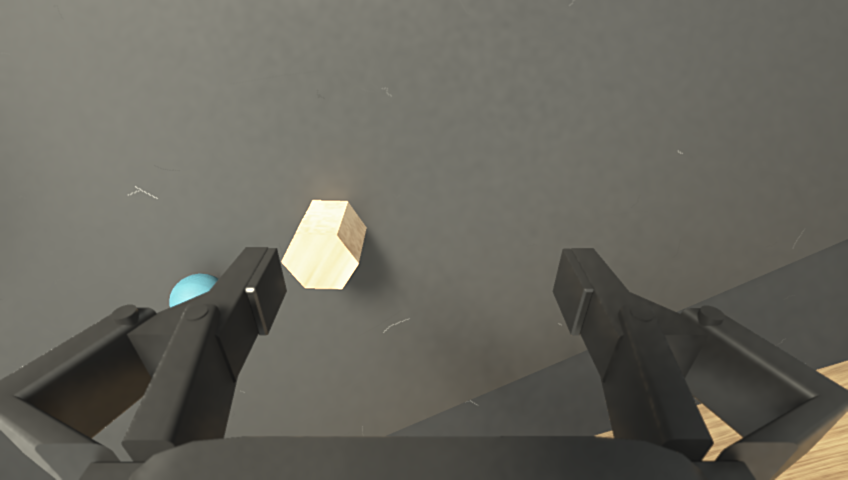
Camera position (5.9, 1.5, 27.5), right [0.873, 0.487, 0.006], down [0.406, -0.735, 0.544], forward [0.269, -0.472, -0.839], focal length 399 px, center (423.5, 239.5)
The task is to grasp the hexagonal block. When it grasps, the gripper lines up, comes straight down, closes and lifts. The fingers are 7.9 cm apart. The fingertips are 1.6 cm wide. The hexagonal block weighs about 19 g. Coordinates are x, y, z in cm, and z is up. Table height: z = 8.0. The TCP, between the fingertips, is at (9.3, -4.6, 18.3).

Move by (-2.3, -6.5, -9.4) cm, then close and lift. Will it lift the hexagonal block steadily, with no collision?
Yes

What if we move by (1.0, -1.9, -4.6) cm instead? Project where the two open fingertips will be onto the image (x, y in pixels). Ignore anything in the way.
(324, 243) and (514, 243)
